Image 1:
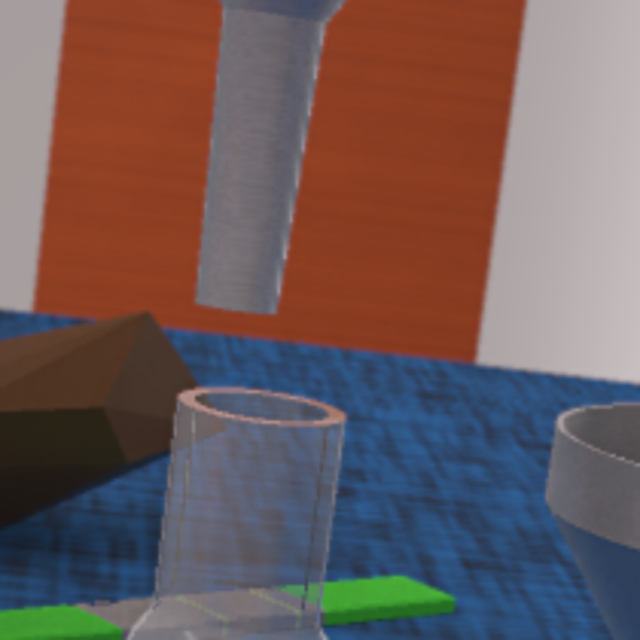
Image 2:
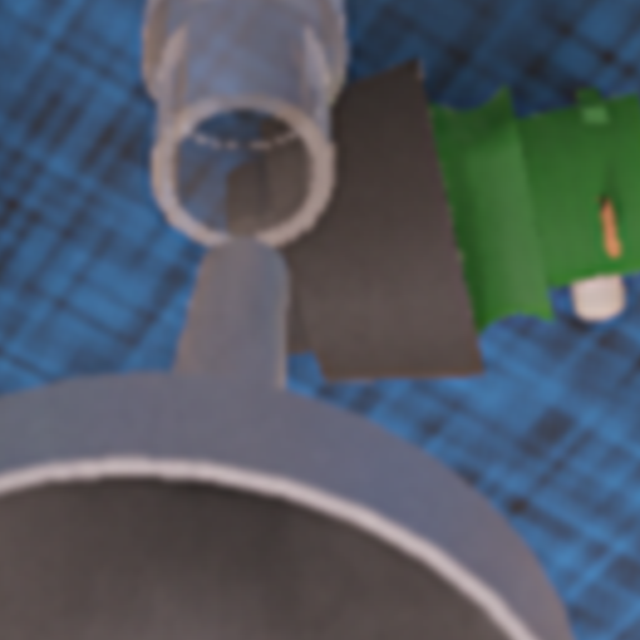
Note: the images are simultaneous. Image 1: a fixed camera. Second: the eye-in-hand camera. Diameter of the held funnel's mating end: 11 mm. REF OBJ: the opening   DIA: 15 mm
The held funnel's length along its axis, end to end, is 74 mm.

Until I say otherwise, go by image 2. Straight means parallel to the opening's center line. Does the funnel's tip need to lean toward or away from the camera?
It needs to lean toward the camera.
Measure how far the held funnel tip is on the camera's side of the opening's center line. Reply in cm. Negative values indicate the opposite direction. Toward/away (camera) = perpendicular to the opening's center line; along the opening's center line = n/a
-0.54
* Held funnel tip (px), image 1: [235, 307]
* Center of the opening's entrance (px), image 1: [262, 406]
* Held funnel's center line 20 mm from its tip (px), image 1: [260, 122]
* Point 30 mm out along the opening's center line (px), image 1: [296, 135]
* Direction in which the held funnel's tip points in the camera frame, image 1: [-0.14, 0.98, 0.11]
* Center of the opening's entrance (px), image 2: [242, 173]
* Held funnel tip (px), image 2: [243, 275]
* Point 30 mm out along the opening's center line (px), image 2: [239, 334]
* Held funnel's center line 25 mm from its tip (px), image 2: [223, 409]
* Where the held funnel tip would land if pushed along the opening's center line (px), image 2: [244, 219]
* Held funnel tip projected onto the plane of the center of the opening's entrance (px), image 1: [223, 407]
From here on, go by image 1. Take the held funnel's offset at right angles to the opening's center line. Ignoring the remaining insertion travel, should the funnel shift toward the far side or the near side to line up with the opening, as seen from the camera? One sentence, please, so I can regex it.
It should shift toward the far side.
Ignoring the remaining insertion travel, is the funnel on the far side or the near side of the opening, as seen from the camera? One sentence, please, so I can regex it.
It is on the near side.
